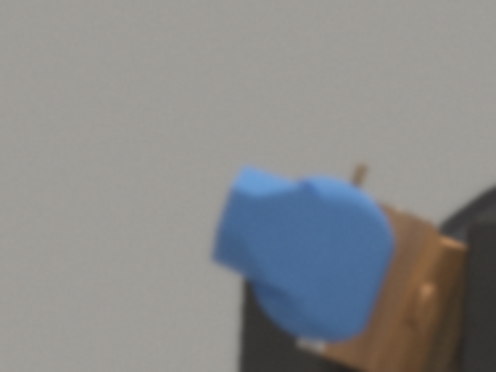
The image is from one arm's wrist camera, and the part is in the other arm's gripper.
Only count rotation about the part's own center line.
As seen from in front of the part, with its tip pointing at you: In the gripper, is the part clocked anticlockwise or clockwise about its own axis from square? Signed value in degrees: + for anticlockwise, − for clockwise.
-19.1
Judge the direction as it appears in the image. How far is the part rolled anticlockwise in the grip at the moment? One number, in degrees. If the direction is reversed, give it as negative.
-19.1
